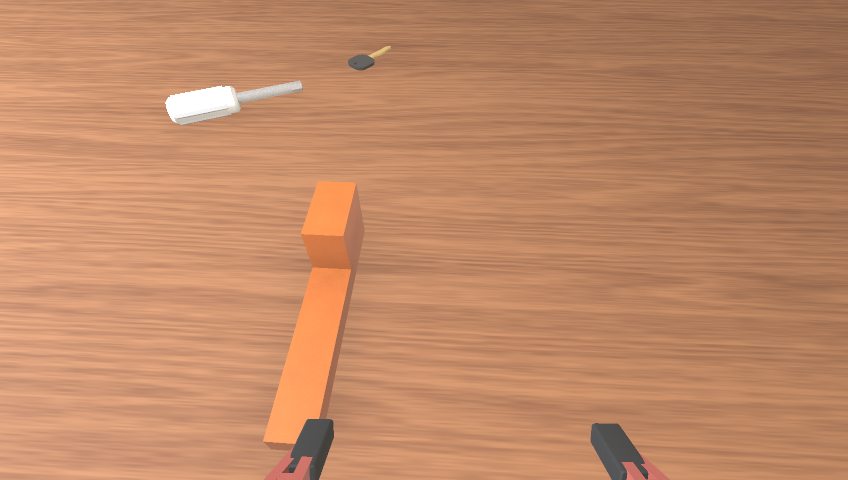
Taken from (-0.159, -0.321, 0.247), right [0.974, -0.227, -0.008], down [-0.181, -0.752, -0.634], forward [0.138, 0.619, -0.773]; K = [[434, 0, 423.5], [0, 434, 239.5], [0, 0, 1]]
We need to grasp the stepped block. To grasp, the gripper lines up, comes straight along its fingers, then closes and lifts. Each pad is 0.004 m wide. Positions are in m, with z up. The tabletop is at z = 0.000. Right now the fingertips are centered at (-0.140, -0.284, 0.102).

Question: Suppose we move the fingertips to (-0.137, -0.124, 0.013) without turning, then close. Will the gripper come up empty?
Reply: Yes.

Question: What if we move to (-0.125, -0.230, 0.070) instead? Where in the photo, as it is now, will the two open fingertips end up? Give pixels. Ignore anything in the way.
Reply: (367, 321) and (545, 323)

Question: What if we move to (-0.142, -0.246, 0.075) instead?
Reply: (330, 356) and (524, 359)

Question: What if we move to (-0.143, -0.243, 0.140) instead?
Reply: (290, 259) and (554, 262)
